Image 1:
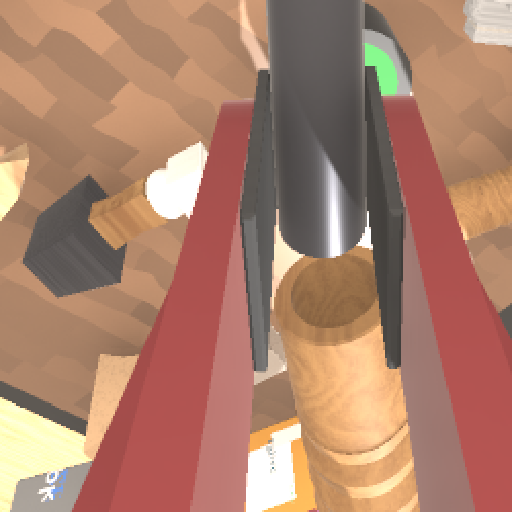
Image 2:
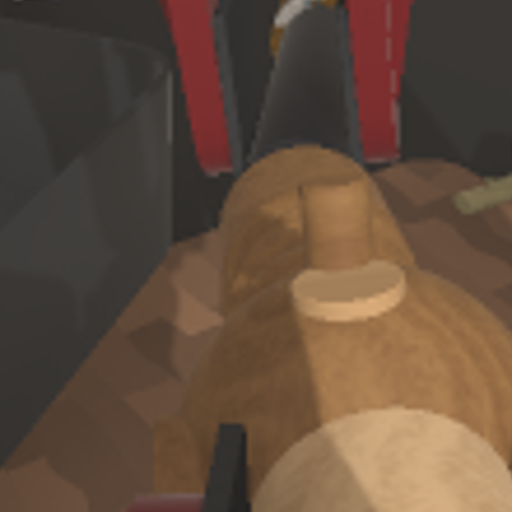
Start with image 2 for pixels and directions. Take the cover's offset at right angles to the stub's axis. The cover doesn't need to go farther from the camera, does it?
Yes, it does.

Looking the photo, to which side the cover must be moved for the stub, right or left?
Left

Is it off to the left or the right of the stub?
right

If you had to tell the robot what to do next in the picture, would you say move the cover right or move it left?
I'd say move it left.

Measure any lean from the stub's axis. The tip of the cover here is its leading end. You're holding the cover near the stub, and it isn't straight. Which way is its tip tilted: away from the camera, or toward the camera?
away

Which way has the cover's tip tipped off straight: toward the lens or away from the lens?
Away from the lens, by 9°.

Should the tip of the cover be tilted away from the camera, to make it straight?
No

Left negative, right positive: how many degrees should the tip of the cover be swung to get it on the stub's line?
7°
